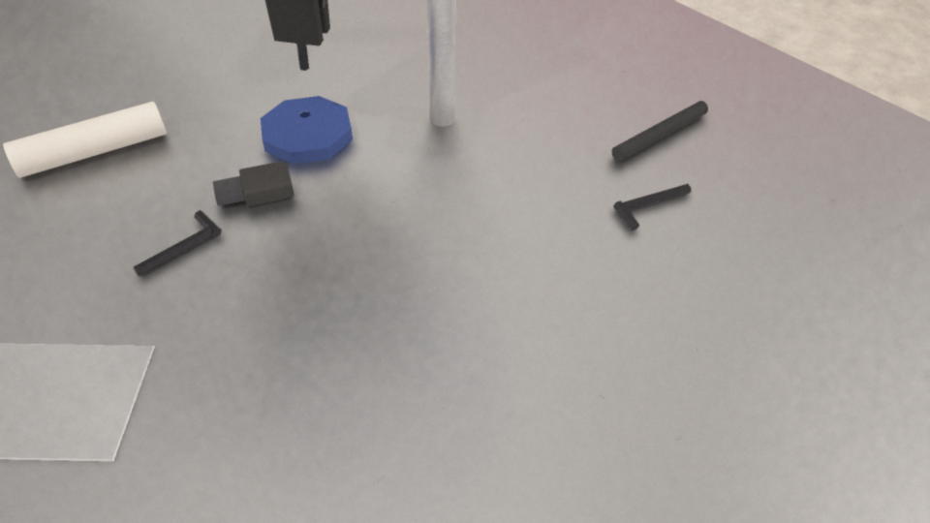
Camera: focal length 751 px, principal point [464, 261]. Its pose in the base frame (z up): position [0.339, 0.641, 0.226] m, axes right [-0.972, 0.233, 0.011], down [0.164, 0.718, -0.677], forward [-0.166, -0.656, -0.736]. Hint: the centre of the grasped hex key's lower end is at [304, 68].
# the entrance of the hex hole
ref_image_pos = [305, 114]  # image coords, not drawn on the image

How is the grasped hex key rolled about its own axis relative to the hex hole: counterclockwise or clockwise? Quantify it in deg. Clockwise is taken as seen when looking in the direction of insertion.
Unclear from this view: probably between 10° clockwise and 31° counterclockwise. A closer look or another angle would help.

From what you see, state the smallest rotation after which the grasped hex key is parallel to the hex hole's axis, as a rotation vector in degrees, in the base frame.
[3, 2, 0]

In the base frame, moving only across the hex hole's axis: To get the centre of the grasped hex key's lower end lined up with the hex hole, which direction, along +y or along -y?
-y

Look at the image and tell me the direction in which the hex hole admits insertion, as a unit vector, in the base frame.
[0.00, 0.00, -1.00]
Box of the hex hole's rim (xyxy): [299, 111, 310, 117]
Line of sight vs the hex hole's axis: 54°
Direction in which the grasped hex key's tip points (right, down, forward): [-0.06, 0.64, 0.76]
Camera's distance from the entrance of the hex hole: 37.7 cm
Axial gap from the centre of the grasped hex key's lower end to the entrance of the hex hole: 26.0 mm
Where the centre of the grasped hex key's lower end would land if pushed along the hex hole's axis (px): [312, 115]
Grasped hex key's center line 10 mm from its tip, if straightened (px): [301, 48]
